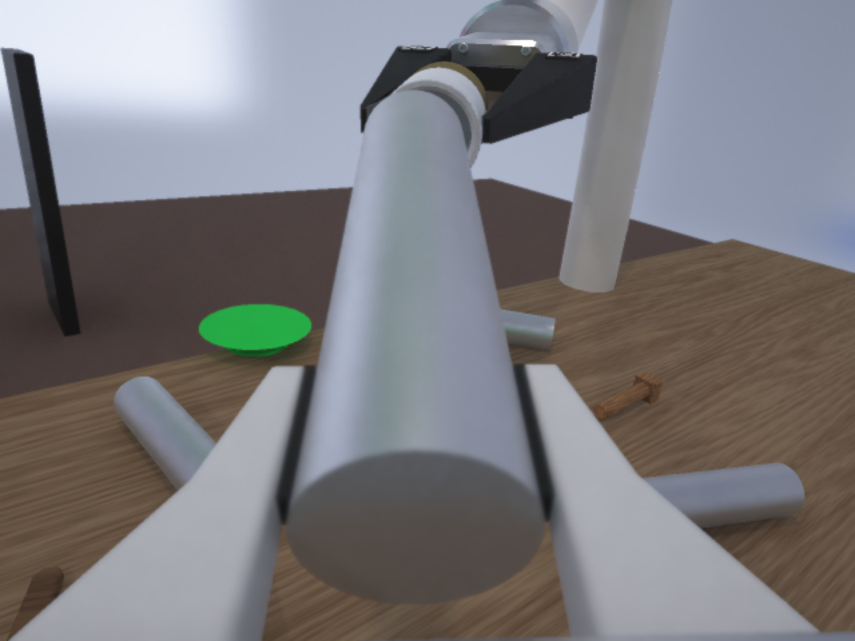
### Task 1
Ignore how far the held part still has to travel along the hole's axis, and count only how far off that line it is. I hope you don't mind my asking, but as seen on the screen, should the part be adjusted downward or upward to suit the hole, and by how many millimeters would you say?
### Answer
Downward, 6 mm
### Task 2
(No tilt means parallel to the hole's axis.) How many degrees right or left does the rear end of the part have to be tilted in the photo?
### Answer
9° left.
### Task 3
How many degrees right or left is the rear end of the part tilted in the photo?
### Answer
9° right.
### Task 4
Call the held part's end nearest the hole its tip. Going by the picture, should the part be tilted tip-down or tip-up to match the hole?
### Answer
tip-down
